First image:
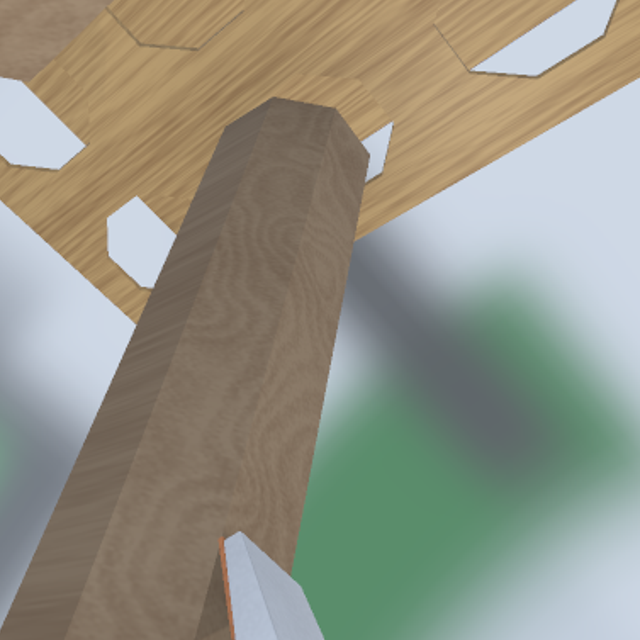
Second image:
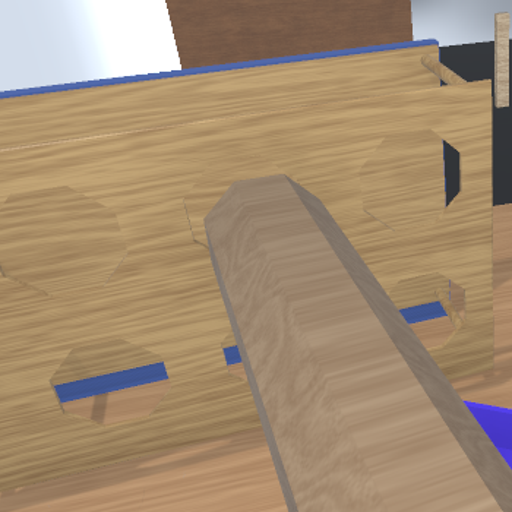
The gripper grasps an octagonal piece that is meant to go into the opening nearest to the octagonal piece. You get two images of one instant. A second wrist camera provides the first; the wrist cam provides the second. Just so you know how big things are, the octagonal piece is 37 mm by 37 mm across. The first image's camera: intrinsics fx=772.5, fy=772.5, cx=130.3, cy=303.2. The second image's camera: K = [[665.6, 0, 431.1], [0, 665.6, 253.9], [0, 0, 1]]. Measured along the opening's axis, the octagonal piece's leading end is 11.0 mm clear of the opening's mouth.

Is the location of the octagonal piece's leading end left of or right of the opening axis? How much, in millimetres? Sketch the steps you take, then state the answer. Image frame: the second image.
Tip at x=266, y=230, opening at x=246, y=211
Gap along the axis ≈ 11.0 mm
Pushed straight in, it lands at x=263, y=216
Its miss has a component of 15.6 px right
Scale that way ≈ 3.06 px/mm
Offset = 15.6 / 3.06 = 5.1 mm
Answer: right, 5.1 mm
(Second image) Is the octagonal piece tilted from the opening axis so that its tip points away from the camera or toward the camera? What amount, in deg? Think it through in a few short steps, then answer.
Tip at x=266, y=230
50 mm back along its center line: x=305, y=309
If it were straight, that would be at x=283, y=312
The difference has a component of 1.2 px away from the camera
At about 3.17 px/mm, that's 1.2 / 3.17 = 0.4 mm
Its tail end leans asin(0.4 / 50) = 0° that way
Answer: 0°
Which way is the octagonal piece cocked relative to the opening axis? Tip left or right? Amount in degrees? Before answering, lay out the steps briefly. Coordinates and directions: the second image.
Tip at x=266, y=230
50 mm back along its center line: x=305, y=309
If it were straight, that would be at x=283, y=312
The difference has a component of 21.7 px right
At about 3.87 px/mm, that's 21.7 / 3.87 = 5.6 mm
Its tail end leans asin(5.6 / 50) = 6° that way, so its tip points left
Answer: left, 6°
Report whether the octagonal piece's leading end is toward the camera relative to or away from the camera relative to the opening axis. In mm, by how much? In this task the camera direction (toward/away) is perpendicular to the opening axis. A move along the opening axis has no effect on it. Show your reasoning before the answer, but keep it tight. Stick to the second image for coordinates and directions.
The second image: tip at x=266, y=230, opening at x=246, y=211
The first image: tip at x=291, y=165, opening at x=316, y=142
Let g be the gap along the axis, d the offset away from the second image's camera, and s the offset to the right in the second image
s ≈ 5.1 mm
In the second image it looks 7.0 mm out along the axis: 0.41 g + 0.91 d - 0.02 s = 7.0
In the first image it looks 6.2 mm out along the axis: 0.46 g - 0.66 d + 0.59 s = 6.2
Solving: g = 11.0 mm, d = 2.8 mm
Answer: away, 2.8 mm
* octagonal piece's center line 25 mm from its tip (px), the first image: x=273, y=222
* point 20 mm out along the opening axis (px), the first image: x=312, y=180
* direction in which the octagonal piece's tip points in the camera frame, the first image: [0.31, -0.67, 0.68]
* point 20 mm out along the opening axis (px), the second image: x=250, y=237
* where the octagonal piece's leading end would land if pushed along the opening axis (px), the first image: x=294, y=145
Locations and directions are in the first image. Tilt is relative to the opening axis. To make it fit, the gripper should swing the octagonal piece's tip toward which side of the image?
Left
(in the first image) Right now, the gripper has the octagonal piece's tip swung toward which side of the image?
Right
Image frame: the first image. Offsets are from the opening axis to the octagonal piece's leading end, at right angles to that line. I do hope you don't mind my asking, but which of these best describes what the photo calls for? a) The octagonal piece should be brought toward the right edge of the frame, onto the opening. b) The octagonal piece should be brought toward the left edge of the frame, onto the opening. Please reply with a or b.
a
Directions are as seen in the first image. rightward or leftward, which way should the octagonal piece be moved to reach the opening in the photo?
rightward
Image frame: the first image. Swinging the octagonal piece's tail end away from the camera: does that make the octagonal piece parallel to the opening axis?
no
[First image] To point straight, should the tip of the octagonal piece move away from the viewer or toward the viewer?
away
